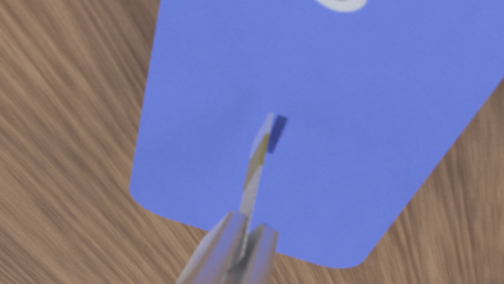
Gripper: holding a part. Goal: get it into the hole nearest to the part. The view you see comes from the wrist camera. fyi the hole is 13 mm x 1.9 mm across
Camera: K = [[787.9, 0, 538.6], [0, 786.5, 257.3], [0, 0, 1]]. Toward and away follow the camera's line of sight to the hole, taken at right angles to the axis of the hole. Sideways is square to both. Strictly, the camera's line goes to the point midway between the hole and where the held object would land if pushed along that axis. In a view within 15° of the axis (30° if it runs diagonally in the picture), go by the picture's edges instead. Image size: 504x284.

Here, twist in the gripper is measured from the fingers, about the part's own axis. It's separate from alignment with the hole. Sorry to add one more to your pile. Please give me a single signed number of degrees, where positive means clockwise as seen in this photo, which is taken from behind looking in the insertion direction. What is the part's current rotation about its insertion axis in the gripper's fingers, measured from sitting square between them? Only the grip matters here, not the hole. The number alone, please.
-8
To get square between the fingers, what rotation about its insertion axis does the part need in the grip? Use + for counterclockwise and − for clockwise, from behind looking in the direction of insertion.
-8°
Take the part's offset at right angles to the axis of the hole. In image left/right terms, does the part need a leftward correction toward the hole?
No
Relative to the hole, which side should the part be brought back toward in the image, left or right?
Right
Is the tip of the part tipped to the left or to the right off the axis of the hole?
left
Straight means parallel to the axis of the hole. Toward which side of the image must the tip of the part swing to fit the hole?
Right
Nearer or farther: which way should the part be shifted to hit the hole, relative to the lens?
Farther
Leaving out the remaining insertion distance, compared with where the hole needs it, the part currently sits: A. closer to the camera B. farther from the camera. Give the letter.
A
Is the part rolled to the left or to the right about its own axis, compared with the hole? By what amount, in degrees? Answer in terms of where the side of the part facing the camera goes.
3° right
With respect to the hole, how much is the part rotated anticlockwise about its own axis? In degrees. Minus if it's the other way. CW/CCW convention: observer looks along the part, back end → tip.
-3
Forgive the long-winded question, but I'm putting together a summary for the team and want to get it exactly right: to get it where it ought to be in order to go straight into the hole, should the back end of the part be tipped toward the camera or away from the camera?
Toward
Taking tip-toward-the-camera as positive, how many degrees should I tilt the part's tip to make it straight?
-6 degrees
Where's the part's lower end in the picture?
(263, 128)
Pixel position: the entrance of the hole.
(274, 136)
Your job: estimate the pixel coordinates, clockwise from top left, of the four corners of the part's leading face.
(269, 111), (273, 113), (256, 143), (253, 141)
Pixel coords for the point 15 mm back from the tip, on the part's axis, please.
(246, 206)
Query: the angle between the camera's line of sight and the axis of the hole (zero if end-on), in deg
55
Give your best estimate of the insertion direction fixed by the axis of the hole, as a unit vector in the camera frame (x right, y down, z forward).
[0.08, -0.86, 0.51]
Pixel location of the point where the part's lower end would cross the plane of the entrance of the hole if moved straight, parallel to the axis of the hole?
(273, 96)
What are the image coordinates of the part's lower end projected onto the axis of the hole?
(265, 166)
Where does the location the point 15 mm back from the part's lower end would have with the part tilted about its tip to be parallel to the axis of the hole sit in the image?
(239, 199)
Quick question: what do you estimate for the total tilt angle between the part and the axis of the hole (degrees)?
8
